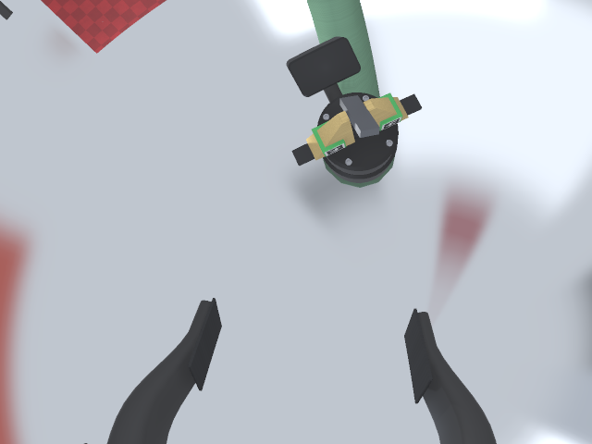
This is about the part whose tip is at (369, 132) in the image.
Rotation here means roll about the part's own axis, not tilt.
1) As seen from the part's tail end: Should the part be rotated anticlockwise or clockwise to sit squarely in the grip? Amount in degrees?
20° clockwise

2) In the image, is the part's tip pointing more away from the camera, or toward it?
toward

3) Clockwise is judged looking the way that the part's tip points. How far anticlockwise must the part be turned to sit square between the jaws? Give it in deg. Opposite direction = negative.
-20
